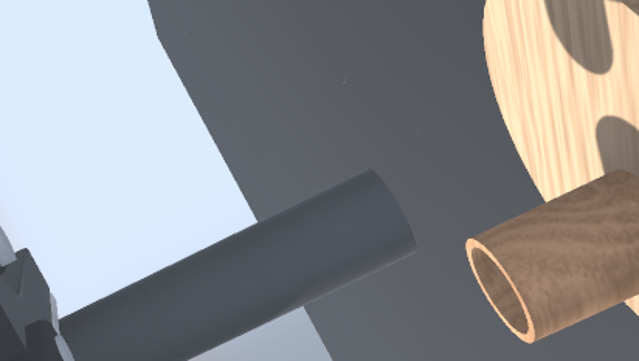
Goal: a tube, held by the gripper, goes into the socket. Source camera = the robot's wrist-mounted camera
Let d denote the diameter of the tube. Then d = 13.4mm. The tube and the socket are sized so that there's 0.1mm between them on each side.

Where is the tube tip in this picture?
(390, 210)
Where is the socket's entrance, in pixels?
(499, 290)
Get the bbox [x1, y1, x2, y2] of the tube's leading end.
[366, 168, 416, 253]
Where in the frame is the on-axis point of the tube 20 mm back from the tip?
(260, 273)
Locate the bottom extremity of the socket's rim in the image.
(524, 334)
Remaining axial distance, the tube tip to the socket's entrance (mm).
9 mm
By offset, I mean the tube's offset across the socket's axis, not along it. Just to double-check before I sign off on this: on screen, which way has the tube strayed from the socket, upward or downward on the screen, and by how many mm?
Upward, 16 mm
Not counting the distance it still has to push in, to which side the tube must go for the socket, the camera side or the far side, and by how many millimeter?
To the far side, 6 mm.
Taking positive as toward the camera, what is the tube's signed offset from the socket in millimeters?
+6 mm
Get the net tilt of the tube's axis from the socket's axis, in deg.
0
